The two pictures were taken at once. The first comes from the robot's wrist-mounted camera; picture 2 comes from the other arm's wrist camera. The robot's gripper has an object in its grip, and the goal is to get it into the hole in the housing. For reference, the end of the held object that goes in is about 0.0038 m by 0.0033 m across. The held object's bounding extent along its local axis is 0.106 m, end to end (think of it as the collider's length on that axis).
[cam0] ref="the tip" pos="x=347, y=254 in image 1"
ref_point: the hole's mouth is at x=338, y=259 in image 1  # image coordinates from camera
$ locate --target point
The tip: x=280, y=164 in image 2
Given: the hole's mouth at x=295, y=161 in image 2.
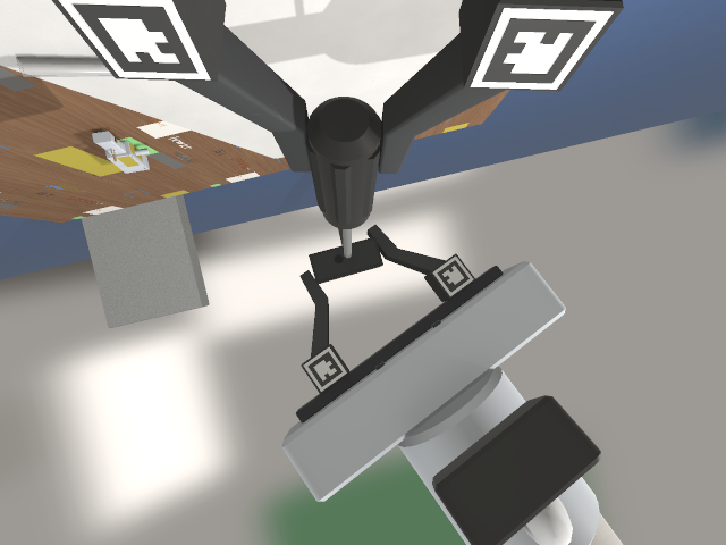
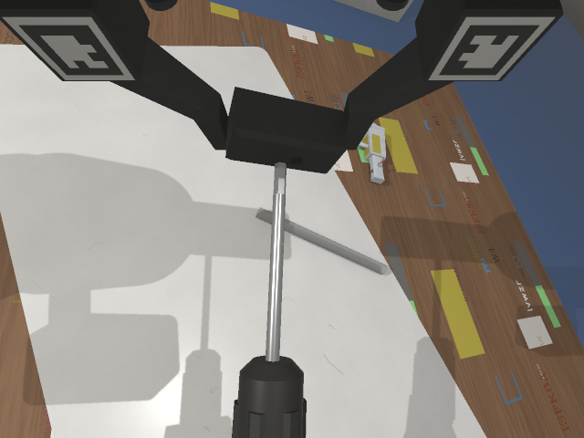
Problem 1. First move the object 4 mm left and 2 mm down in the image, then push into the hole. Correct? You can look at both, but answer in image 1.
Not yet. Tilt the object's back end 2° right and 11° down in the image, pivoting on its tip. Then make that move, and push it straight in.
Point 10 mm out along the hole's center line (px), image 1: x=338, y=257
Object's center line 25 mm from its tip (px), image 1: x=347, y=238
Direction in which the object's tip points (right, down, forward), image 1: [-0.03, 0.24, 0.97]
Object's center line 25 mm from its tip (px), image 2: x=277, y=244
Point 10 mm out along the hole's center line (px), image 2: x=297, y=189
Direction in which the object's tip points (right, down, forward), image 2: [0.03, -0.98, 0.21]
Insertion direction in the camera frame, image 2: [-0.04, -0.92, 0.39]
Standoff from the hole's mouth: 1 mm
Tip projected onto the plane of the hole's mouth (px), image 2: x=280, y=160
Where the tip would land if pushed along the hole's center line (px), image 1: x=347, y=255

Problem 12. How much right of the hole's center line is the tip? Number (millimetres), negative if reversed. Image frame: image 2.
-5

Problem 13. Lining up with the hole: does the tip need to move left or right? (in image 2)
Right
